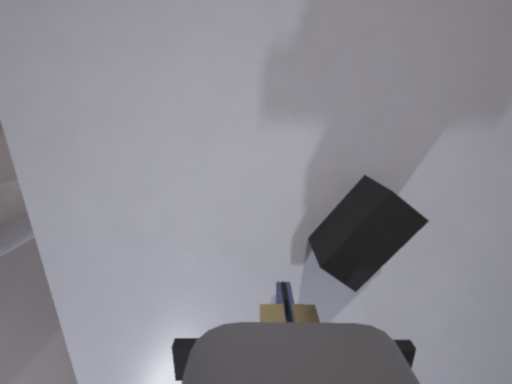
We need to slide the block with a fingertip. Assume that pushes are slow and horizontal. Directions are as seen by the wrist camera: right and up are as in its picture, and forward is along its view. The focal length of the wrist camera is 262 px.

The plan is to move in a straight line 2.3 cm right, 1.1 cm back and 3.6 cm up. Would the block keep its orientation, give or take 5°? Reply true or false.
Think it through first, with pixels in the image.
The push goes from (282, 294) to (322, 242).
In the image, it goes mostly up.
The center of mass is at (360, 230).
The push's line passes left of the center of mass.
Pushing up, left of the center of mass, turns it clockwise.
Answer: false

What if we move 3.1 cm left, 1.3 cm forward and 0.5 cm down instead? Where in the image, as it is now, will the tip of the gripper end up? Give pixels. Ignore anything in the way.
(236, 294)
